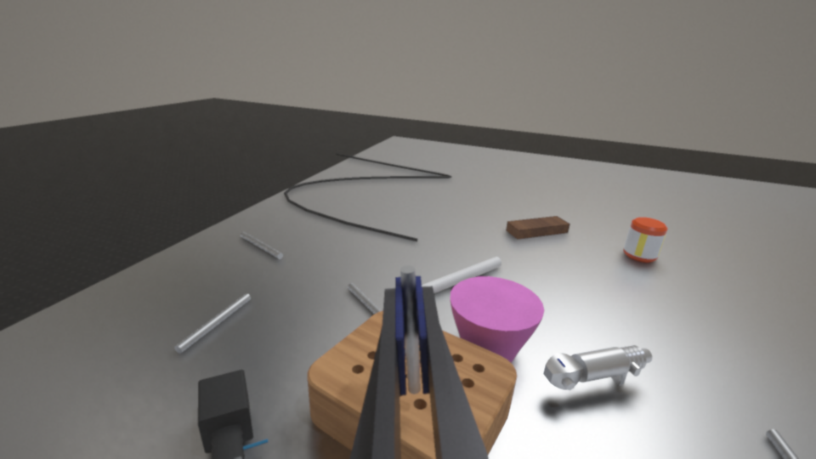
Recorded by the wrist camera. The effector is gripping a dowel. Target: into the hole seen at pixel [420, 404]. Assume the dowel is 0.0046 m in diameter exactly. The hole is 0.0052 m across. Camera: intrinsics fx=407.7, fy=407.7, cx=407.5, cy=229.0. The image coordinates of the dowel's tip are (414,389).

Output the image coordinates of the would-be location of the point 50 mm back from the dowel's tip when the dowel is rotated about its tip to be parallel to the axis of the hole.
(422,269)
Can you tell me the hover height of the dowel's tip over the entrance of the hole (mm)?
10.2 mm
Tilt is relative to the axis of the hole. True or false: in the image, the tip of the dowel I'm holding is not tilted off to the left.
True
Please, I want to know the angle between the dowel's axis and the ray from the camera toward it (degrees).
43.5°
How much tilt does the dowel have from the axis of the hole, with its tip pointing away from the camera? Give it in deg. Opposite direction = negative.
0.5
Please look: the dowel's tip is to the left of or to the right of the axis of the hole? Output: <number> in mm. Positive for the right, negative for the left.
-2.5
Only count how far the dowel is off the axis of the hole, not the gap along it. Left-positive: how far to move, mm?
-2.5 mm
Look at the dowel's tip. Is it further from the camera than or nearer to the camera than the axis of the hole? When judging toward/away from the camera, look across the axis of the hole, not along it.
Nearer
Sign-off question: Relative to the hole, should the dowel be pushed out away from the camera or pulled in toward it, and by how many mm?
Out away from the camera, 2.8 mm
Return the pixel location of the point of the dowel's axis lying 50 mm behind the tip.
(407,269)
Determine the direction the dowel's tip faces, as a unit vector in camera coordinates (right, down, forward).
[0.05, 0.90, 0.42]
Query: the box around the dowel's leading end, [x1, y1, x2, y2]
[408, 384, 420, 394]
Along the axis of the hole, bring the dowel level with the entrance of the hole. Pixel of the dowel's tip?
(413,409)
